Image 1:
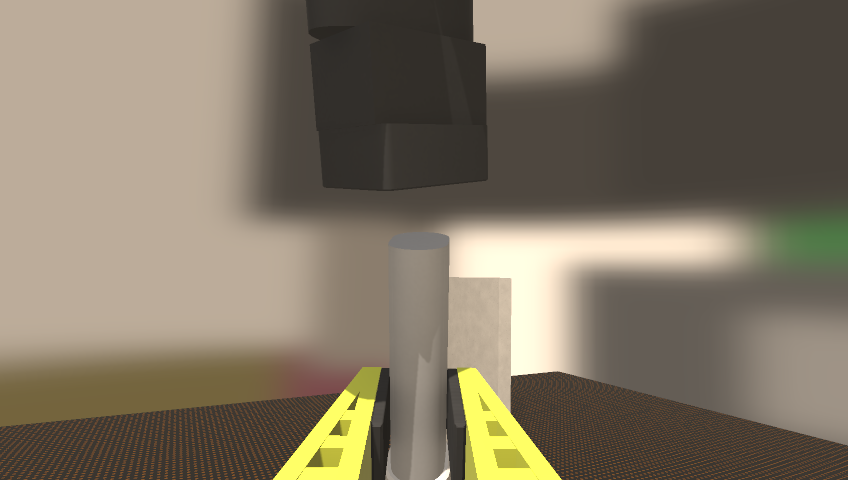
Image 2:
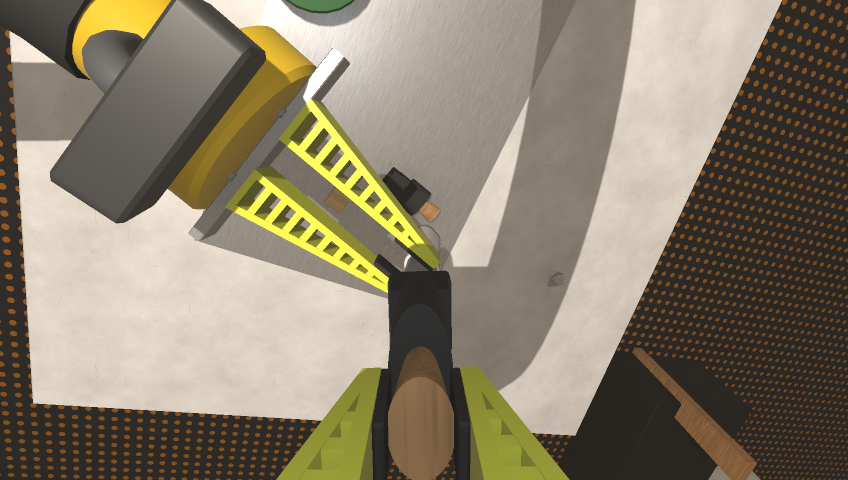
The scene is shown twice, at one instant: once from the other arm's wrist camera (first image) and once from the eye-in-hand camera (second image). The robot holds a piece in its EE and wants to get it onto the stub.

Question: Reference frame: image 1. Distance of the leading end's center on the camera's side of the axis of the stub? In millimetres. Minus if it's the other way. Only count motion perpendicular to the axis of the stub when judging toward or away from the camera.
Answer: -0.2
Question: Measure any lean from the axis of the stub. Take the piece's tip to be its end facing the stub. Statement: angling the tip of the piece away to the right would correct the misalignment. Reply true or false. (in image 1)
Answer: false
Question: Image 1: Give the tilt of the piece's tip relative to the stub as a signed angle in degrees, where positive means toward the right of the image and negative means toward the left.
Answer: +2°
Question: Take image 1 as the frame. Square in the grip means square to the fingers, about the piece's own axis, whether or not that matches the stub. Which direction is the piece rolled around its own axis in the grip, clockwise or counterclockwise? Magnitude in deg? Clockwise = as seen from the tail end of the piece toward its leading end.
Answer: Counterclockwise, 1°
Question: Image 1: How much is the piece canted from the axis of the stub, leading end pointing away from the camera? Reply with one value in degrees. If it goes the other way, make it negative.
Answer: -2
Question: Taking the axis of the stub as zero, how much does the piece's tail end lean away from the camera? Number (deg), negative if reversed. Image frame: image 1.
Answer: 2
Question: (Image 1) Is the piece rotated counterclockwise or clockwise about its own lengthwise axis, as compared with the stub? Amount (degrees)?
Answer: Clockwise, 41°
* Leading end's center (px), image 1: (406, 183)
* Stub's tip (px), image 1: (419, 240)
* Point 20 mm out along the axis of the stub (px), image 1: (420, 137)
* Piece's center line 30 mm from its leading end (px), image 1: (399, 18)
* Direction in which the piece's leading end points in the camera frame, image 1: [0.04, 0.98, 0.19]
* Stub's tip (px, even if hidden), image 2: (416, 301)
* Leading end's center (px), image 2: (420, 306)
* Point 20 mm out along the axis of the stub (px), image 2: (413, 320)
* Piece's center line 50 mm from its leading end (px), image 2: (420, 370)
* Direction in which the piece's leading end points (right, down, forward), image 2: [-0.01, -0.17, 0.98]
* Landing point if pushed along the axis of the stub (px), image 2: (421, 296)
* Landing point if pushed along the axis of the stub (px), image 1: (406, 240)
